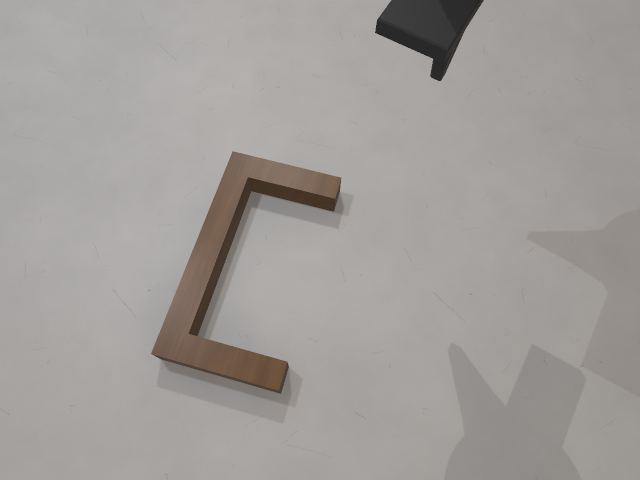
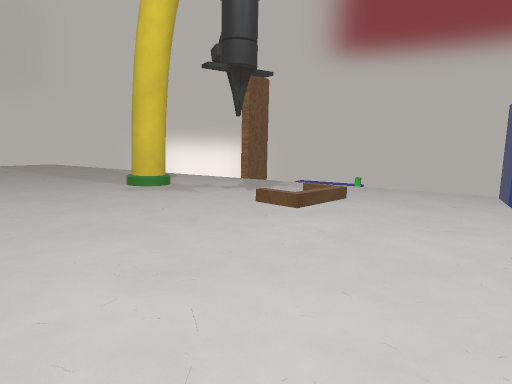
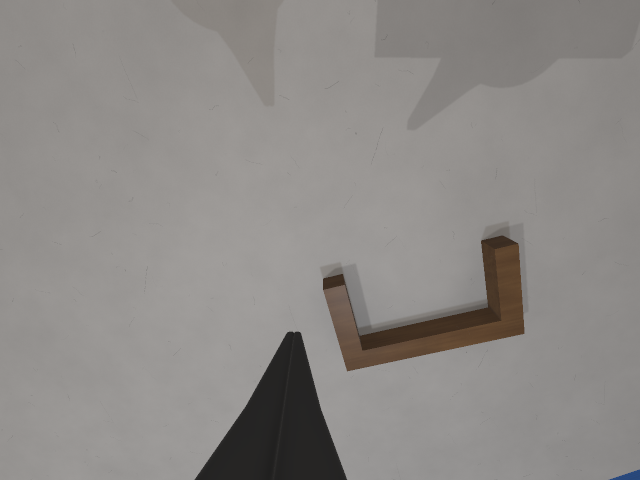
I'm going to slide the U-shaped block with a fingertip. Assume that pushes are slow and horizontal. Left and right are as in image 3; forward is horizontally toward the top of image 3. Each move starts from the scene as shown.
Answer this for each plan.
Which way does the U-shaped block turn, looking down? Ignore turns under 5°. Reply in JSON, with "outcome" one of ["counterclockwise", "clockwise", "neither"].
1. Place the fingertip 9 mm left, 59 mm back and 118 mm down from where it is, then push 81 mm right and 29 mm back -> {"outcome": "counterclockwise"}
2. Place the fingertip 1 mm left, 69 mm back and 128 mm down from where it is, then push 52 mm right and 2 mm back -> {"outcome": "neither"}
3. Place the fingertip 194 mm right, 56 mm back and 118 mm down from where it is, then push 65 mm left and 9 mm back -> {"outcome": "neither"}
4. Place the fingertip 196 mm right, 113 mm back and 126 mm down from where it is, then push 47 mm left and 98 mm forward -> {"outcome": "counterclockwise"}
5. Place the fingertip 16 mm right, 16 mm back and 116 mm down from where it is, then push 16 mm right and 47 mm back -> {"outcome": "counterclockwise"}
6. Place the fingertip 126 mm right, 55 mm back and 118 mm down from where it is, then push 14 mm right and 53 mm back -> {"outcome": "clockwise"}
